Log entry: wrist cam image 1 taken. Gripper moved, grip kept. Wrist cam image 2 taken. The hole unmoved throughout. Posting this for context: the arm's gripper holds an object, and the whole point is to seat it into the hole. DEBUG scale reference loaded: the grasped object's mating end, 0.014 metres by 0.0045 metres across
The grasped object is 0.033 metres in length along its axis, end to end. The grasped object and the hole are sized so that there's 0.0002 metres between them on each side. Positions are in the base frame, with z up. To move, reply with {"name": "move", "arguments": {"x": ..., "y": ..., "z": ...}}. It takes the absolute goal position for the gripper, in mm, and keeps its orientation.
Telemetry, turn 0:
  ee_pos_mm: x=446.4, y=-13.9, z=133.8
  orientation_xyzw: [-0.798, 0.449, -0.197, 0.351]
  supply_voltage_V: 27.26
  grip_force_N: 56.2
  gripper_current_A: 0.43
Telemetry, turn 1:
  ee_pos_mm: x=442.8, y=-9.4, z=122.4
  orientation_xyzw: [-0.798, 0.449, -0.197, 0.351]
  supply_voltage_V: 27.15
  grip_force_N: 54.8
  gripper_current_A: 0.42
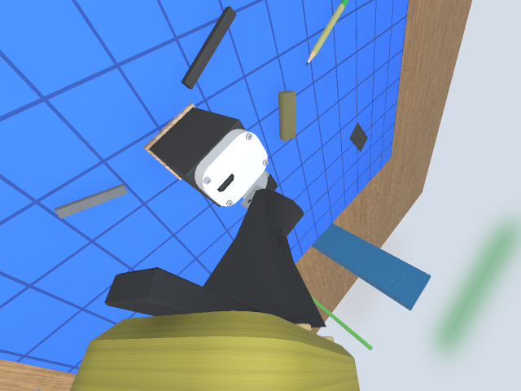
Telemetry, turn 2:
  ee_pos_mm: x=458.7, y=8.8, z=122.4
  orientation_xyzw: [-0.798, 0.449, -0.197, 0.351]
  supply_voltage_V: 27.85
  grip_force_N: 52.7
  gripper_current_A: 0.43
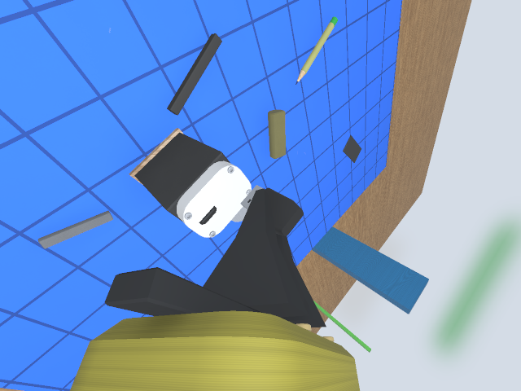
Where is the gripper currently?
x=458.7, y=8.8, z=122.4

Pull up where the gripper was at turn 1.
x=442.8, y=-9.4, z=122.4
